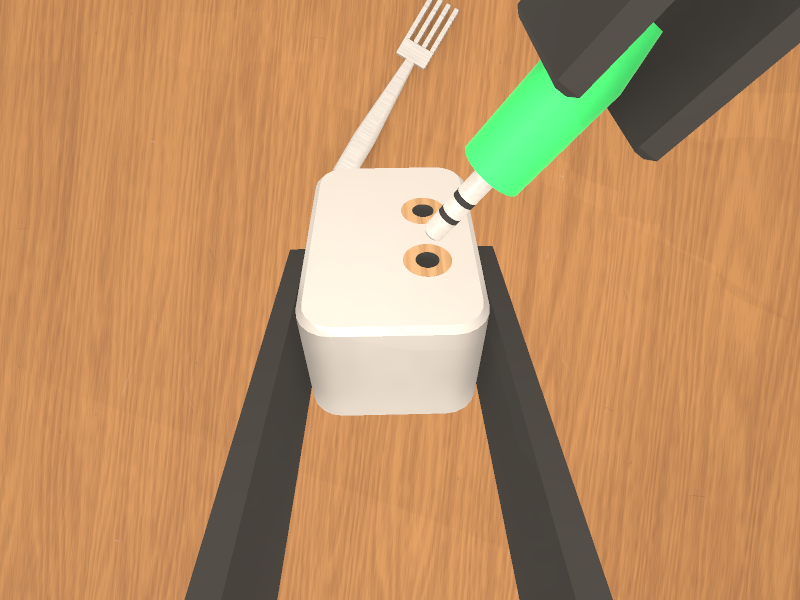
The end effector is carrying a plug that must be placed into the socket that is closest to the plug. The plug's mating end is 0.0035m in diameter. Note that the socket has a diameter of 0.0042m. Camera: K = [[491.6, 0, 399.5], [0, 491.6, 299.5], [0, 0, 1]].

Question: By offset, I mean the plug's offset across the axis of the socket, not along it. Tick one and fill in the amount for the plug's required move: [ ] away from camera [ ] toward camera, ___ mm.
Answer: Away from camera, 3.1 mm
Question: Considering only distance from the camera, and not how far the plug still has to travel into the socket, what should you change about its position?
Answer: Move it farther from the camera
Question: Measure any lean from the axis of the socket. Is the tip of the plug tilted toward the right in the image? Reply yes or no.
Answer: no
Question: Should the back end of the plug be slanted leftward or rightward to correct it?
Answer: It should be slanted leftward.
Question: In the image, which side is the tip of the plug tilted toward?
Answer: Left
